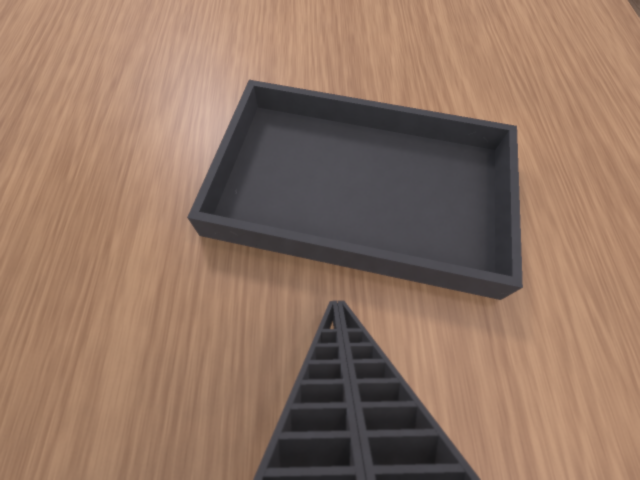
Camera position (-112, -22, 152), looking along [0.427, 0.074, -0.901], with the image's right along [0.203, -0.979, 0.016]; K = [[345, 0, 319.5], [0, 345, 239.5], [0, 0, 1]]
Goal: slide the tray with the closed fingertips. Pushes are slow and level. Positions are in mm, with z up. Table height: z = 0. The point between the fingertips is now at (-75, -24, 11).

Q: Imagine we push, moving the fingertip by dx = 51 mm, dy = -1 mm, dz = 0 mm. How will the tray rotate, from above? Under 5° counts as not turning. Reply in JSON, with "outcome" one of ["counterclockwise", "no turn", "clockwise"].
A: {"outcome": "no turn"}

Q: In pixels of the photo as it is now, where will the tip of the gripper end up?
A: (357, 206)

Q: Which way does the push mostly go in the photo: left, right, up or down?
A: up

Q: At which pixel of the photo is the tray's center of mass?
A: (361, 183)
